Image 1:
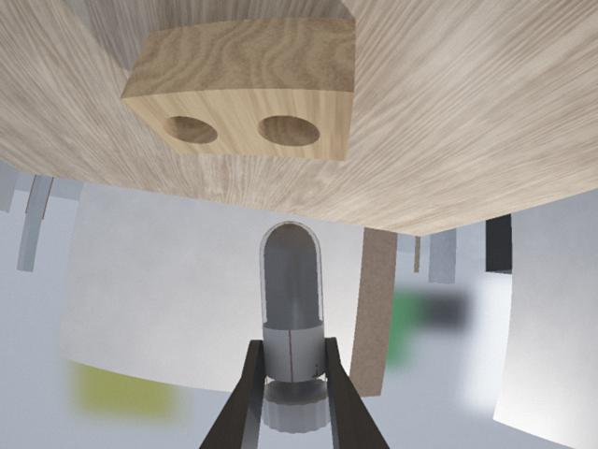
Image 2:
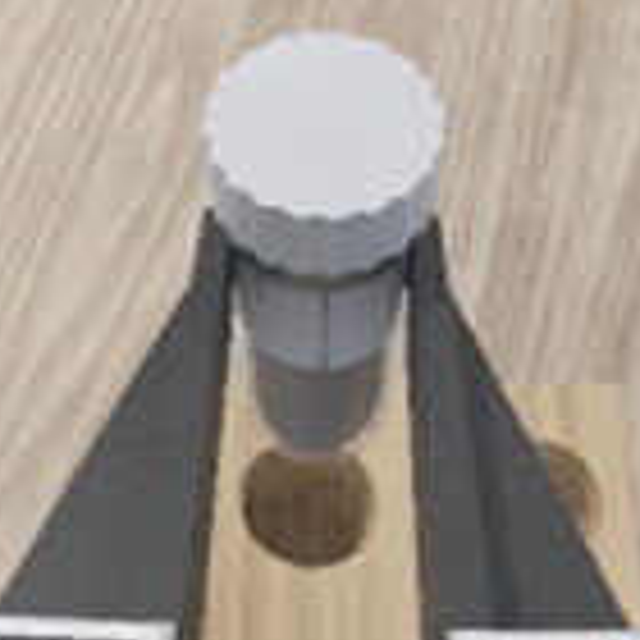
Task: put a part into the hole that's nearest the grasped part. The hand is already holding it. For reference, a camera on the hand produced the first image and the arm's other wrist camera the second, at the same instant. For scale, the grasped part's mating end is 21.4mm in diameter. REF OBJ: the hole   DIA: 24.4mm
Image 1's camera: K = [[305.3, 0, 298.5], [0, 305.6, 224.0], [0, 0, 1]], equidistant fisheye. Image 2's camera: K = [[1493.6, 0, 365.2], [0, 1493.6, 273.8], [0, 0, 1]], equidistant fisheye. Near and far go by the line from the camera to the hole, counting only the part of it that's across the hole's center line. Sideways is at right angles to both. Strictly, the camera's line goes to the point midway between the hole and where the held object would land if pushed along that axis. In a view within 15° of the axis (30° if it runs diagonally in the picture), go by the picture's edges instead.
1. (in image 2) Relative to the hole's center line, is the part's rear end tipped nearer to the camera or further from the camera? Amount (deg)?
2° further
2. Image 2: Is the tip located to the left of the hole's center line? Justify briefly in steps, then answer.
Tip at x=316, y=422, hole at x=309, y=501
Gap along the axis ≈ 34.7 mm
Pushed straight in, it lands at x=283, y=498
Its miss has a component of 24.4 px to the left
Scale that way ≈ 5.81 px/mm
Offset = 24.4 / 5.81 = 4.2 mm
Final answer: Yes
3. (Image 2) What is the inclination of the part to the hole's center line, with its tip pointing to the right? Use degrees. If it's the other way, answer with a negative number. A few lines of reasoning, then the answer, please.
Tip at x=316, y=422
50 mm back along its center line: x=321, y=233
If it were straight, that would be at x=383, y=268
The difference has a component of 71.2 px to the left
At about 8.19 px/mm, that's 71.2 / 8.19 = 8.7 mm
Its rear end leans asin(8.7 / 50) = 10° that way, so its tip points to the right
Final answer: 10
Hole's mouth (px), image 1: x=288, y=132
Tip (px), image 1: x=288, y=221
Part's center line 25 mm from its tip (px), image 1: x=291, y=293
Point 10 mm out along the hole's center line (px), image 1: x=284, y=155
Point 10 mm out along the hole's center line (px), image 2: x=318, y=481
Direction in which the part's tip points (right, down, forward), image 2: [-0.04, 0.55, 0.83]
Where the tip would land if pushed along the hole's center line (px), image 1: x=299, y=133
